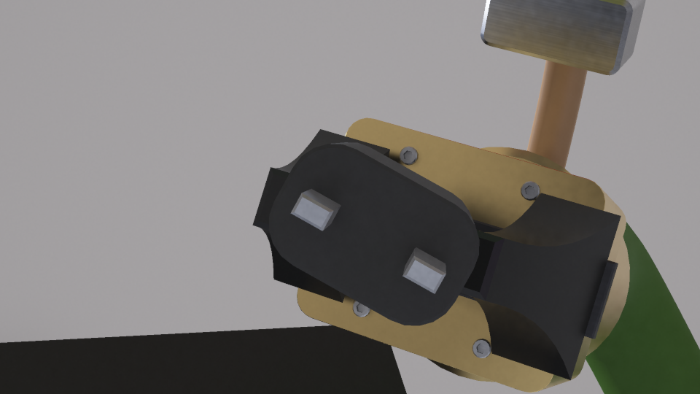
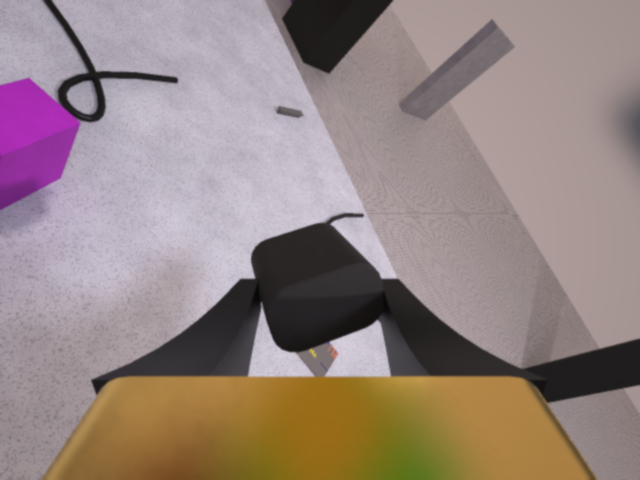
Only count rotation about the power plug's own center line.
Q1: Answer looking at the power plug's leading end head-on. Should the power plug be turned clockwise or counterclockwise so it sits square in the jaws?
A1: Counterclockwise
